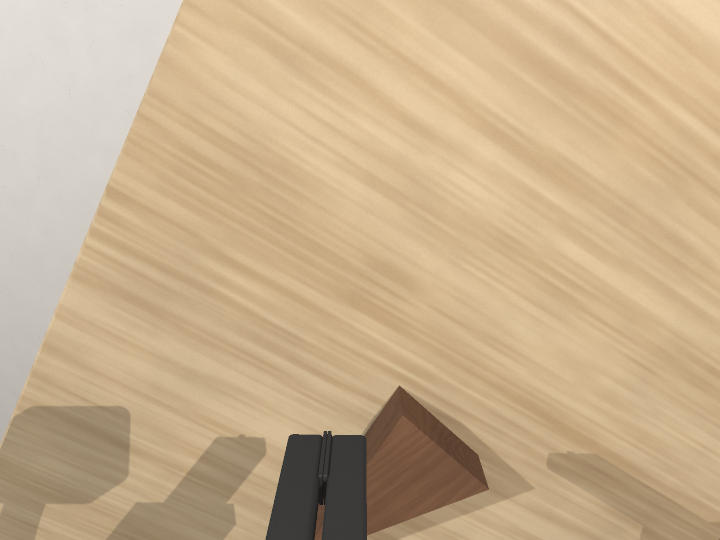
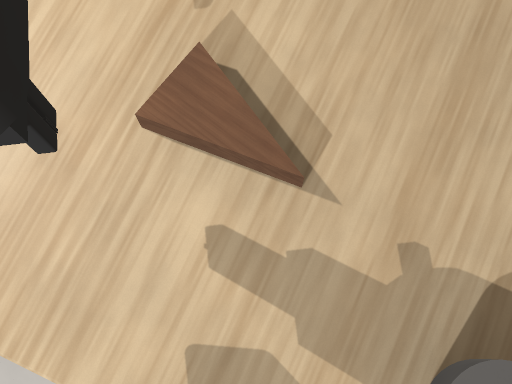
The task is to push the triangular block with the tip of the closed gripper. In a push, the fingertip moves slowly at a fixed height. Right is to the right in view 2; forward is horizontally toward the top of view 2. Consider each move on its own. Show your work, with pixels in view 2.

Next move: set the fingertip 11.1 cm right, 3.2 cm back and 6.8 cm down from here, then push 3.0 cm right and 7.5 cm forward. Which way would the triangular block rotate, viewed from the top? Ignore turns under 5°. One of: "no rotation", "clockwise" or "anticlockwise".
Center of mass: (213, 116)
Path: (264, 221) to (310, 106)
Looking along the push, its line passes 5.5 cm right of the center of mass.
Pushing on the right turns it counterclockwise.
Answer: anticlockwise

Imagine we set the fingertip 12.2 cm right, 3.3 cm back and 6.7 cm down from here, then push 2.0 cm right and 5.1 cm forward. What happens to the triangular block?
Center of mass: (213, 116)
Path: (281, 223) to (313, 143)
Looking along the push, its line passes 6.6 cm right of the center of mass.
Pushing on the right turns it counterclockwise.
Answer: It slides, and turns counterclockwise by about 25° (seen from above).
